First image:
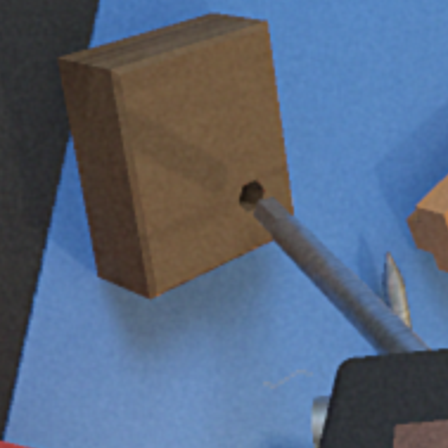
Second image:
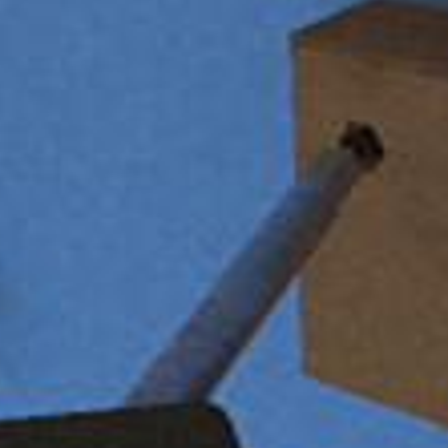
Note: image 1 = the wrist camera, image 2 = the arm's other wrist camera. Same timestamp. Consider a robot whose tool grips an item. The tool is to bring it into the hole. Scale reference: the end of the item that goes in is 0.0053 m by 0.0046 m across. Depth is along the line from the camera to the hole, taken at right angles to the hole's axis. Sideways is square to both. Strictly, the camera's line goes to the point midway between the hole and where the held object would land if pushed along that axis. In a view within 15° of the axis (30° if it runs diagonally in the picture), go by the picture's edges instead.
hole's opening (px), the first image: [252, 196]
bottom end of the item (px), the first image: [266, 210]
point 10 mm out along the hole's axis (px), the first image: [289, 207]
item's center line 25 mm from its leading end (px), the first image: [318, 263]
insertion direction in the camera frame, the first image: [-0.75, -0.11, 0.65]
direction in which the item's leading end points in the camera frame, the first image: [-0.46, -0.20, 0.86]
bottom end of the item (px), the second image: [339, 168]
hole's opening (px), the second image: [360, 146]
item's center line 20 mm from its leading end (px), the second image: [281, 246]
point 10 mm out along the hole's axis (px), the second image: [301, 176]
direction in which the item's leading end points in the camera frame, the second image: [0.46, -0.25, 0.85]
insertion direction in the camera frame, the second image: [0.75, -0.23, 0.62]
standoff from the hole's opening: 6.7 mm
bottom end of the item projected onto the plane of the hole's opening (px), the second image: [378, 148]
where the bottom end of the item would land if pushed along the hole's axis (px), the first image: [242, 202]

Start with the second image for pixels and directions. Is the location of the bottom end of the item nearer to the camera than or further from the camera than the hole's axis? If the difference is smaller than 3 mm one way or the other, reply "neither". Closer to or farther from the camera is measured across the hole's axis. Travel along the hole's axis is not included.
neither

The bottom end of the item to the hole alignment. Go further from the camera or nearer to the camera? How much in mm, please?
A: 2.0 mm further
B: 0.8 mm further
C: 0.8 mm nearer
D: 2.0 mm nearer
A

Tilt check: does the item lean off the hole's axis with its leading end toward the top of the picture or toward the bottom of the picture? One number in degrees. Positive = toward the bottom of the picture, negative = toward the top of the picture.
-11

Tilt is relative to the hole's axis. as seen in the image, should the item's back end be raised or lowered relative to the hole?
it should be raised.

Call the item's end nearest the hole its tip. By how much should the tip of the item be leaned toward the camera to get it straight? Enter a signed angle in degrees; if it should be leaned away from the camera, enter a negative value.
18°

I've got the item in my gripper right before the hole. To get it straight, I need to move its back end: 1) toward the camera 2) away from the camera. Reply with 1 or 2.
2
